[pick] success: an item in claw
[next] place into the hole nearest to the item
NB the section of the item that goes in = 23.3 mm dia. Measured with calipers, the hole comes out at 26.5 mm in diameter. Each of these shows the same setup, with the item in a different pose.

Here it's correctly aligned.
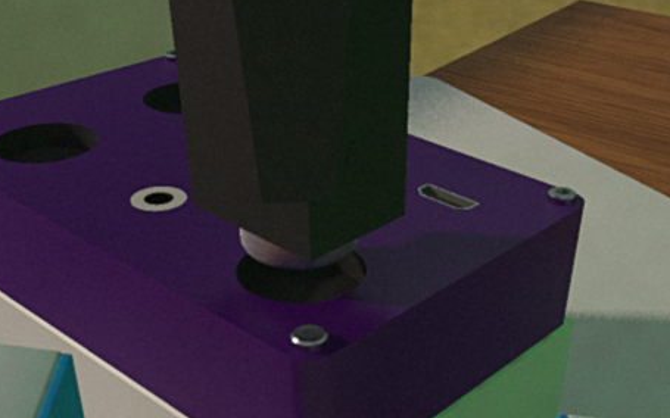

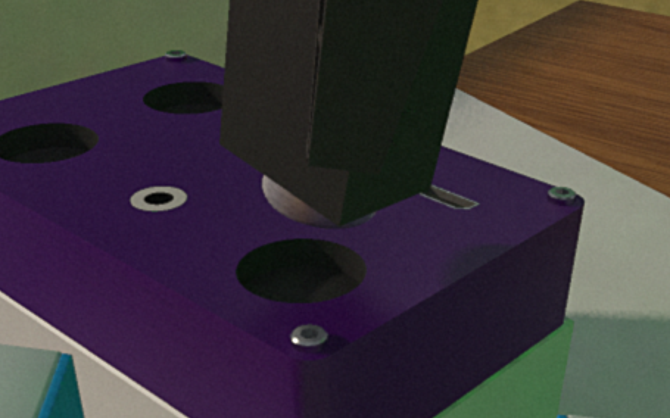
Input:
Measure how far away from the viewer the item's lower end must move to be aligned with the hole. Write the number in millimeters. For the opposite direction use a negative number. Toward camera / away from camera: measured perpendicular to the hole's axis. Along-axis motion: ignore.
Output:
-3.8
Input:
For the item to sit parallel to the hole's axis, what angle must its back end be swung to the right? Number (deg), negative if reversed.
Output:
-9
